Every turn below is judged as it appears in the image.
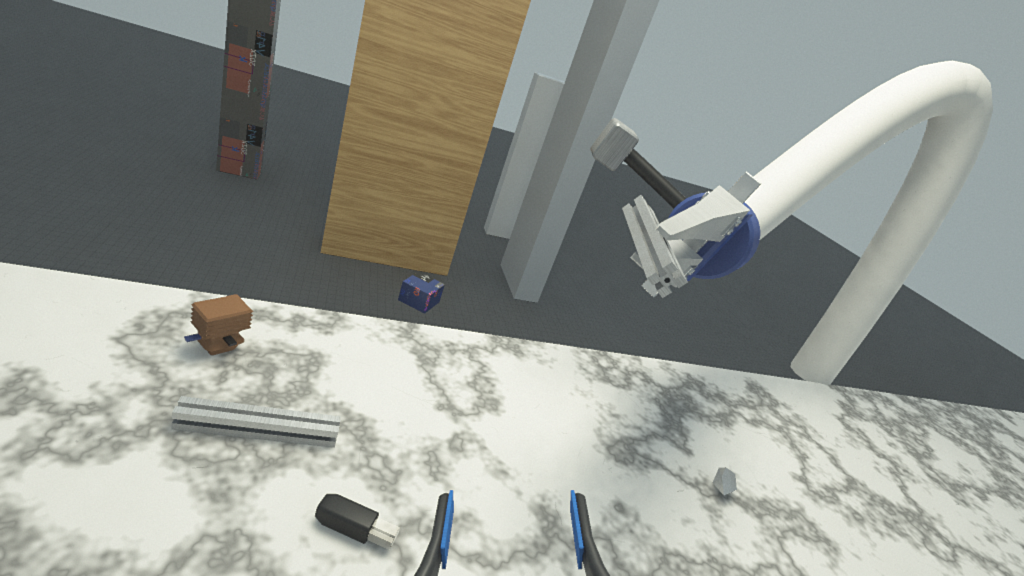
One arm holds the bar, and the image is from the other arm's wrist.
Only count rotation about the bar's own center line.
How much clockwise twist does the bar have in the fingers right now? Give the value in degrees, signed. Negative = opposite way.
17
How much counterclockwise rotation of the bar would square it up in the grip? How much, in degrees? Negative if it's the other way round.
17
